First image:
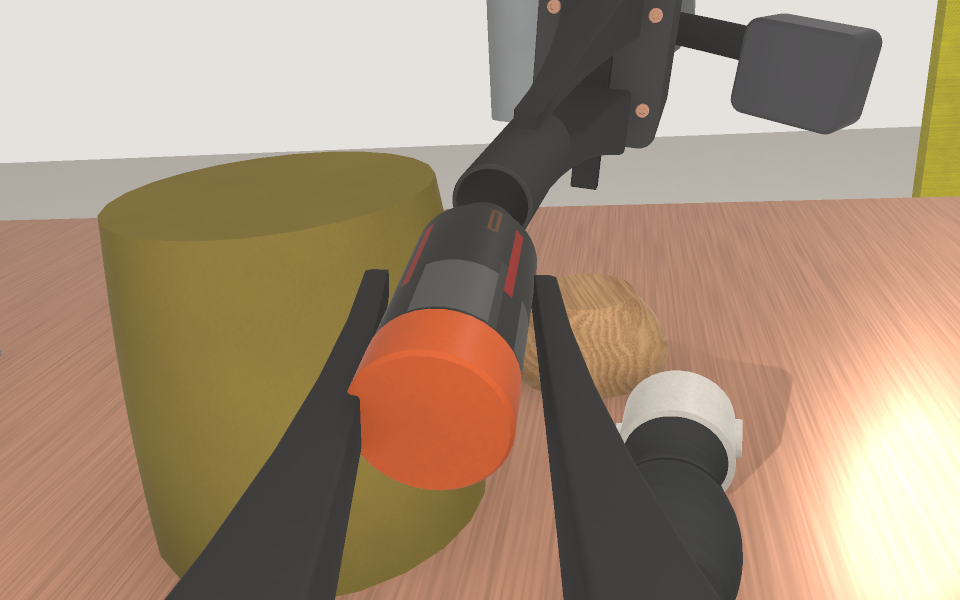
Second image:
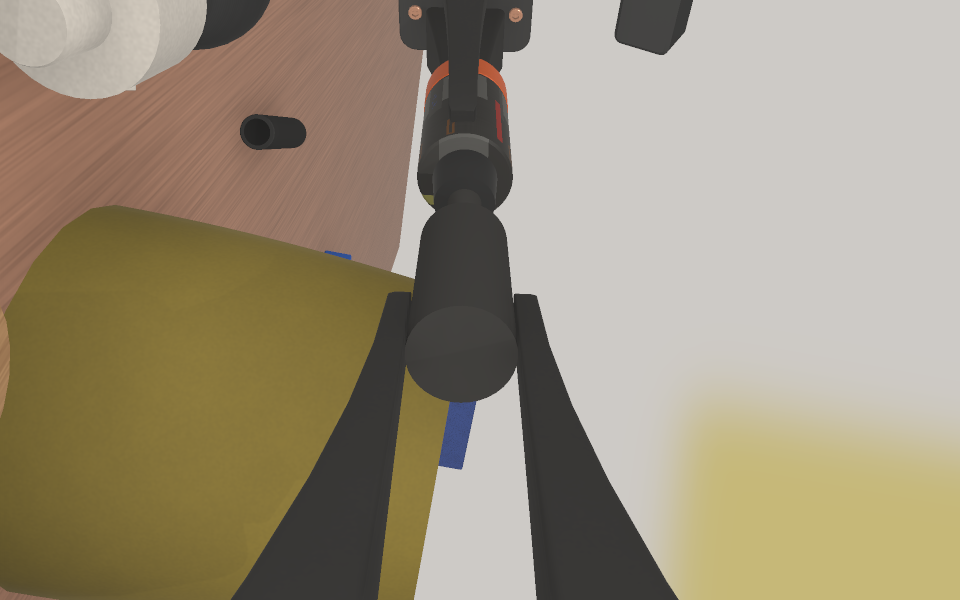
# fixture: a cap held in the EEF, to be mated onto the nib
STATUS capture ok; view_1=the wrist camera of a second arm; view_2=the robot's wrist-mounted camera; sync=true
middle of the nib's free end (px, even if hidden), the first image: (488, 218)
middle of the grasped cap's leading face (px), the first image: (491, 204)
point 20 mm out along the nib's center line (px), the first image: (498, 184)
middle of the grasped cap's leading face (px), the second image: (463, 242)
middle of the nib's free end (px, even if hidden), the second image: (464, 222)
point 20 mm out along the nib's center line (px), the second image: (463, 276)
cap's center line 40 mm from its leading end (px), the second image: (461, 342)
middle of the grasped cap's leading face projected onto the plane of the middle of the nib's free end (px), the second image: (464, 223)
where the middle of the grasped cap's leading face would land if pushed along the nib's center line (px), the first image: (487, 218)

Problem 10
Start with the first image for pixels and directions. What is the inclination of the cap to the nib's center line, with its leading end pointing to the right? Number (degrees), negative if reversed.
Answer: -9

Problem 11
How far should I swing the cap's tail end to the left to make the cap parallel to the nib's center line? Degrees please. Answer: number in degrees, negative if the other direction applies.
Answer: 9

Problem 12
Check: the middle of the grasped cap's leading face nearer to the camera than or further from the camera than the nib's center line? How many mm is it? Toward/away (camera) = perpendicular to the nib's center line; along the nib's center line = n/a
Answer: 0.0 mm

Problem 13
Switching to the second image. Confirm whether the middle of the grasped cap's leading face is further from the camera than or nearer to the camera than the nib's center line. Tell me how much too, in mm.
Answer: further, 0.2 mm
